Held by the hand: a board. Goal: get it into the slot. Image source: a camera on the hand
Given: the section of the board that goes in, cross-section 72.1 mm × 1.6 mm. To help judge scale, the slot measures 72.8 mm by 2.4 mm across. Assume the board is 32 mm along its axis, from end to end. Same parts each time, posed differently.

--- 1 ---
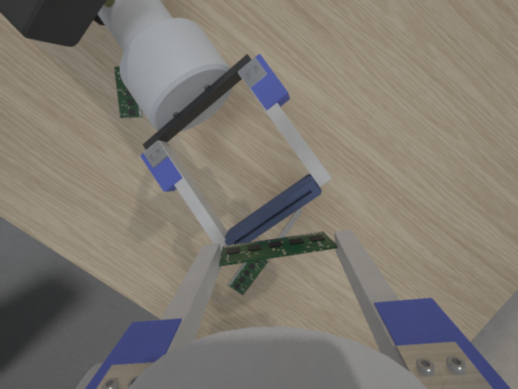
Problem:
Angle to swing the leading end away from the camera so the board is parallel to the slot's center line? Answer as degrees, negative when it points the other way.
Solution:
-6

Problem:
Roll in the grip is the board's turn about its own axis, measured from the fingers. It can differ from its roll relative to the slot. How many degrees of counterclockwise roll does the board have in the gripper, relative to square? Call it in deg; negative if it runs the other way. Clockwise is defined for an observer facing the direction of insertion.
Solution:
0

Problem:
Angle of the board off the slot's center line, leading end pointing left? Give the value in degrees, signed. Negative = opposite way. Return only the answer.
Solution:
7
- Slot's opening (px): [271, 218]
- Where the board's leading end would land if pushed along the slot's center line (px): [273, 231]
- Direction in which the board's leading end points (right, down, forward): [-0.06, -0.16, 0.99]
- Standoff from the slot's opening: 16.7 mm

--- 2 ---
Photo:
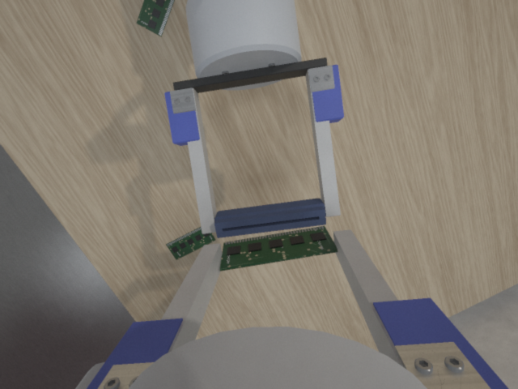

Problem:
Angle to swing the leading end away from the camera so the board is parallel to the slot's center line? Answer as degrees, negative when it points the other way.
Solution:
3

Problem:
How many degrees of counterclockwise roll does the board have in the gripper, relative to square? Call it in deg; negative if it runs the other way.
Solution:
1

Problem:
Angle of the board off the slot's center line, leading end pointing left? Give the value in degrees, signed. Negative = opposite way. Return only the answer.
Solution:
3
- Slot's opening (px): [270, 224]
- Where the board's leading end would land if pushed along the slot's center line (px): [273, 227]
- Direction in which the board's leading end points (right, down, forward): [-0.05, -0.36, 0.93]
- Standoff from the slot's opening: 12.3 mm

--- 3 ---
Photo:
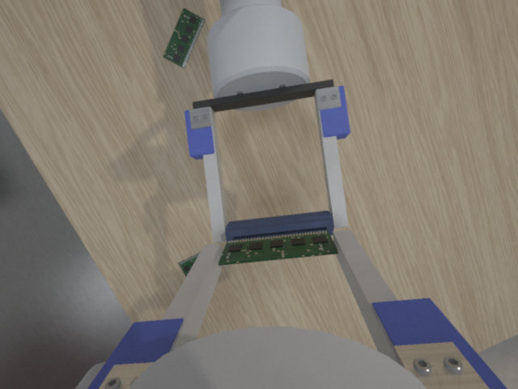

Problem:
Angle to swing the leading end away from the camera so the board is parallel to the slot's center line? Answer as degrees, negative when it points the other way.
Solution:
4

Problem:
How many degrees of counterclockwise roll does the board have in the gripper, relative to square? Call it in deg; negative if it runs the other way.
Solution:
0

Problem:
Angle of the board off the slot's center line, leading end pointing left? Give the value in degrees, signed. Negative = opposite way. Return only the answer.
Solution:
0
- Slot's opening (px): [279, 233]
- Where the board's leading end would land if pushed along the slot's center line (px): [277, 229]
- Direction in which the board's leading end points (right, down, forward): [0.05, -0.27, 0.96]
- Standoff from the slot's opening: 16.0 mm

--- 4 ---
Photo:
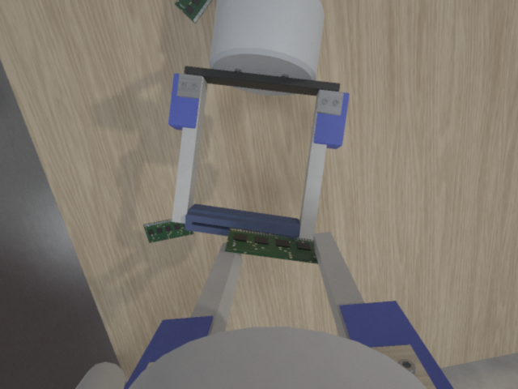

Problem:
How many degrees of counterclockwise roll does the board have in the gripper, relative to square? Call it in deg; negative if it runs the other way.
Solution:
-17

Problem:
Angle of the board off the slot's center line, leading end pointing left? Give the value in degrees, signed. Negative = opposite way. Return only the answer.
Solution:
5
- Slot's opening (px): [241, 230]
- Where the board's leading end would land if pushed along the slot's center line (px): [280, 234]
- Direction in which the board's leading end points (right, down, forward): [-0.02, -0.28, 0.96]
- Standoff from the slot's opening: 3.6 mm

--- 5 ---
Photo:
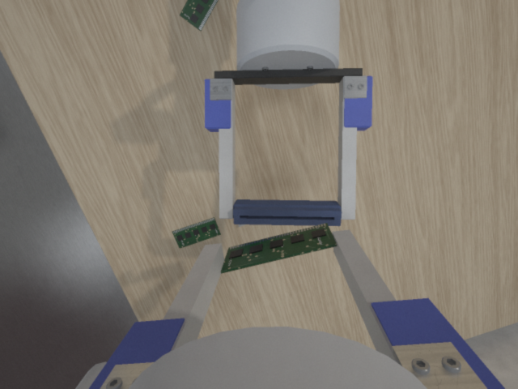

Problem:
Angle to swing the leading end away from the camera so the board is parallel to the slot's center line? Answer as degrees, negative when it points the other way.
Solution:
1

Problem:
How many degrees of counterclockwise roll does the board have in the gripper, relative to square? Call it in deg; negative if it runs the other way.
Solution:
9

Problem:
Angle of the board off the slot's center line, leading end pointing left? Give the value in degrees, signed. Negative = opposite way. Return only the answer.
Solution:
0
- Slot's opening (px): [286, 217]
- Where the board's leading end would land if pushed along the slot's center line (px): [277, 225]
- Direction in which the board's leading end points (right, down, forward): [0.05, -0.30, 0.95]
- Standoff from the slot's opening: 20.2 mm

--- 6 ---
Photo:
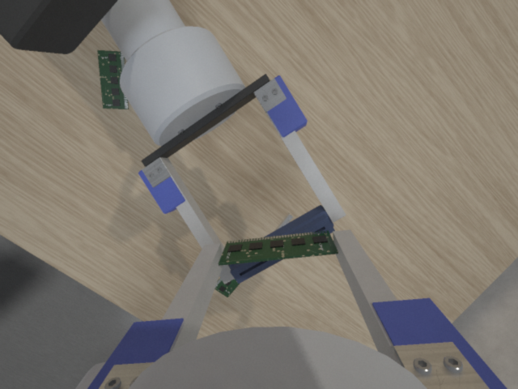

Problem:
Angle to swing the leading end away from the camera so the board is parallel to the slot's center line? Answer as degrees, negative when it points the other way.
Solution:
-3

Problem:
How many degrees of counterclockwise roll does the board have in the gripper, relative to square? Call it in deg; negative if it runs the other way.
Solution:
0

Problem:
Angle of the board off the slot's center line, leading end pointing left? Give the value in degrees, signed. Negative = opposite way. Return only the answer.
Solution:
-3
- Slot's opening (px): [281, 252]
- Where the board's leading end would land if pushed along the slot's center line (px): [276, 235]
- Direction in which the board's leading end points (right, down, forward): [0.05, -0.27, 0.96]
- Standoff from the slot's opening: 2.5 mm

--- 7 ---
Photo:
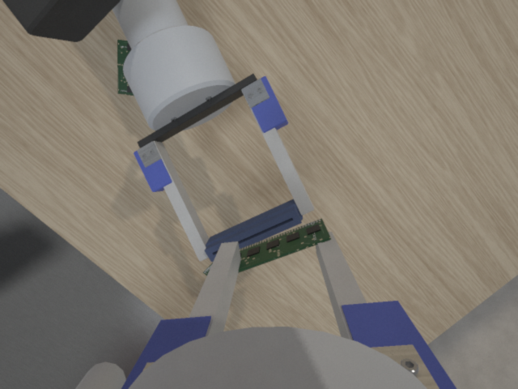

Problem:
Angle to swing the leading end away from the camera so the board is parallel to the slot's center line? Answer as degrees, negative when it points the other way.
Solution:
-2

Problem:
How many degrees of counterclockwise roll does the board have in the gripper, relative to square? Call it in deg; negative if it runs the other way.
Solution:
15

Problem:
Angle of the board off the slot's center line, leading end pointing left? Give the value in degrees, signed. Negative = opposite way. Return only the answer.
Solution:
1
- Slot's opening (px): [251, 237]
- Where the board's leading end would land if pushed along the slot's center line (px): [274, 224]
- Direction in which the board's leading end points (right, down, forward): [0.05, -0.27, 0.96]
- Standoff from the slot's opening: 21.8 mm

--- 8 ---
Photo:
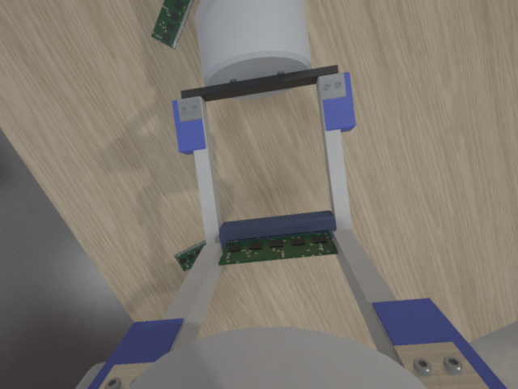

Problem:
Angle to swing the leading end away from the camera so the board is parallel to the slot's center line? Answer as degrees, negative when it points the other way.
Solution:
0

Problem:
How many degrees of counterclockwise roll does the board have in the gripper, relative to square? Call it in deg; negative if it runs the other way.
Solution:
0

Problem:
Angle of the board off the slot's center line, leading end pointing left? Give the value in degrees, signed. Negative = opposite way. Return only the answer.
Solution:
0
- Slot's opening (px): [277, 236]
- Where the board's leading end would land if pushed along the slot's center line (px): [277, 236]
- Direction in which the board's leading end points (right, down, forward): [0.05, -0.27, 0.96]
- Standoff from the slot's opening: 0.1 mm
